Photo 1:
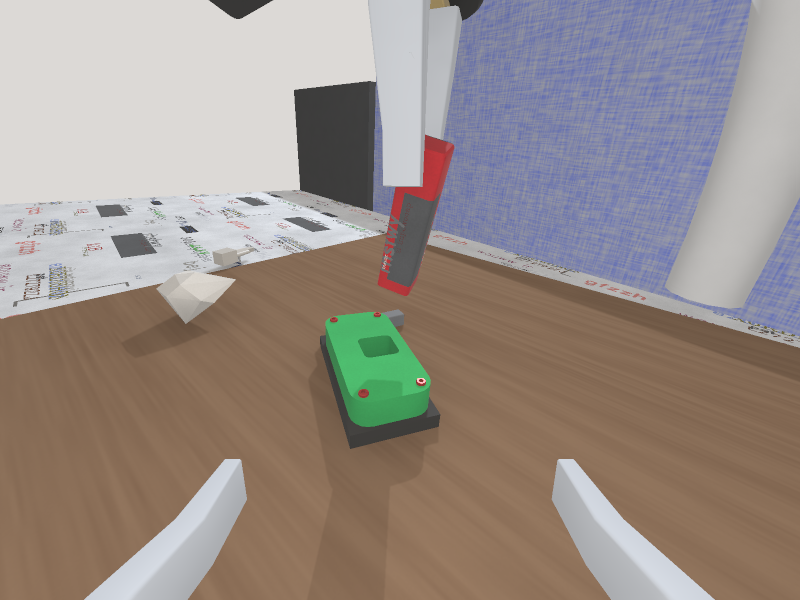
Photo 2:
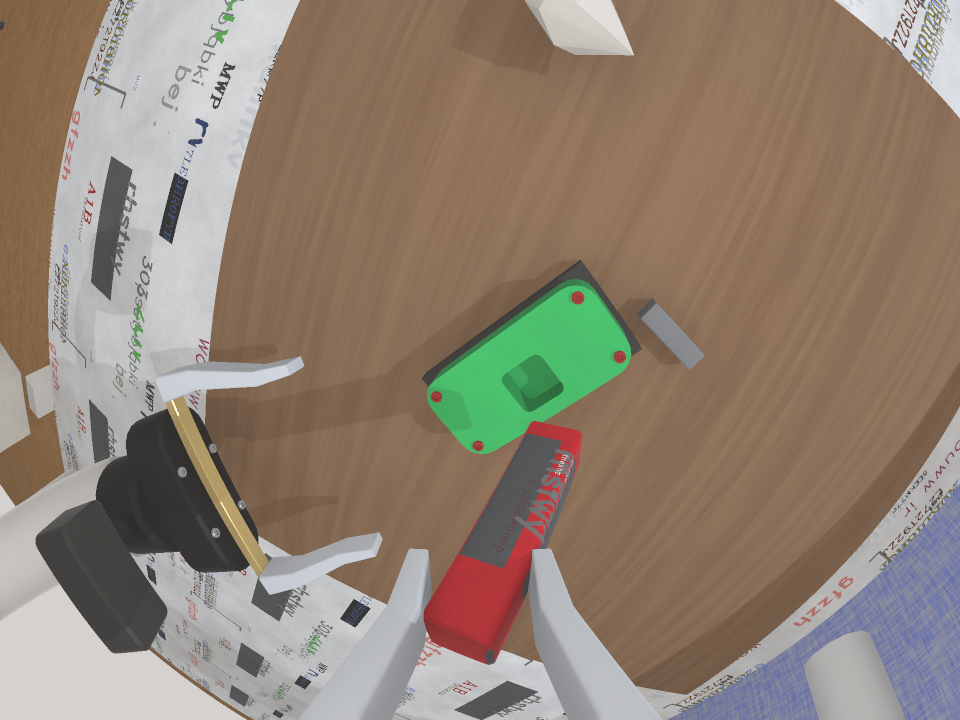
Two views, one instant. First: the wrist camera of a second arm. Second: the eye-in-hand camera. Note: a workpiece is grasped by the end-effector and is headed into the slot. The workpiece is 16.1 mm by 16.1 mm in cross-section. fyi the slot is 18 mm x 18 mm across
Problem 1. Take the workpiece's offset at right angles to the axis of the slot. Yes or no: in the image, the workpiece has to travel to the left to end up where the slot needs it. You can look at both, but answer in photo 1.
Yes
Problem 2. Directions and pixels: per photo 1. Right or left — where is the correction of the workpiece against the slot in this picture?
Left
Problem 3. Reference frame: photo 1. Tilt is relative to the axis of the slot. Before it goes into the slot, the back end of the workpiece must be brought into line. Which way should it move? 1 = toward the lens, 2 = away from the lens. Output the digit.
2
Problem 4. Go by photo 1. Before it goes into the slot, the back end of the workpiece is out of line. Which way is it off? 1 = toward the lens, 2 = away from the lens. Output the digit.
1
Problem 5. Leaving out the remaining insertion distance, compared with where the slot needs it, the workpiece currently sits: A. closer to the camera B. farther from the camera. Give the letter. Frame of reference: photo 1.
B
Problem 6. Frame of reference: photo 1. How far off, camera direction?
7.6 mm too far from the camera.
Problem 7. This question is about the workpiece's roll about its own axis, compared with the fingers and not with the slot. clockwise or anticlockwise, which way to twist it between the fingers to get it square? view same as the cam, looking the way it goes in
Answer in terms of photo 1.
clockwise
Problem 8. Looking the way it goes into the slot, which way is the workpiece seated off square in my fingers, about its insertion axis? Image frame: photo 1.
Counterclockwise
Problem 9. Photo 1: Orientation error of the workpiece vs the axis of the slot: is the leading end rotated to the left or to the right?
Left
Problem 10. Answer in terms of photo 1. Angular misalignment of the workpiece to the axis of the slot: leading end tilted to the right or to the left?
Left
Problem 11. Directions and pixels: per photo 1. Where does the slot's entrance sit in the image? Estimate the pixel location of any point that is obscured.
(378, 345)
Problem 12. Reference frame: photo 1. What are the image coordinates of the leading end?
(397, 282)
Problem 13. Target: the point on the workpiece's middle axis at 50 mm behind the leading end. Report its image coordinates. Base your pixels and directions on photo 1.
(419, 187)
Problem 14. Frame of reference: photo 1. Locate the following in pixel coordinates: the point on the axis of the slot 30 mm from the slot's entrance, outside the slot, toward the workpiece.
(380, 292)
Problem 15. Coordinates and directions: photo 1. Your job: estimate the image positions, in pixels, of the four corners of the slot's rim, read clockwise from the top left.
(356, 339), (389, 334), (400, 352), (365, 358)
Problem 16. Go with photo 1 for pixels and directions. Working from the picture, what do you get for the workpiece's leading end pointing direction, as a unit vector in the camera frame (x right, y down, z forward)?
[-0.18, 0.72, 0.67]
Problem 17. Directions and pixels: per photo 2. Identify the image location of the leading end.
(555, 443)
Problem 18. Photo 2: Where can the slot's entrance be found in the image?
(532, 384)
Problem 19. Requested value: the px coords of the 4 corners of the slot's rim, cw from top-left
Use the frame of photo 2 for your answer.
(498, 378), (537, 351), (566, 389), (527, 414)
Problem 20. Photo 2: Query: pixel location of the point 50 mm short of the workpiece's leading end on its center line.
(489, 582)
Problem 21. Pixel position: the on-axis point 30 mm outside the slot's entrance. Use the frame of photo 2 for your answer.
(524, 423)
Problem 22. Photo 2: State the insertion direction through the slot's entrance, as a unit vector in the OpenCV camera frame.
[0.19, -0.34, 0.92]
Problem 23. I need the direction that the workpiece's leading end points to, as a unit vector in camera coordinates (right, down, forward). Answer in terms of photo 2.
[0.41, -0.51, 0.75]
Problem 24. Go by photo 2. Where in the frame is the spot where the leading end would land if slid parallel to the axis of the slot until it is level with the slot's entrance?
(558, 398)
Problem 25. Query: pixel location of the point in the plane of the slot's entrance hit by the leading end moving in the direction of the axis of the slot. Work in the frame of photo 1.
(394, 338)
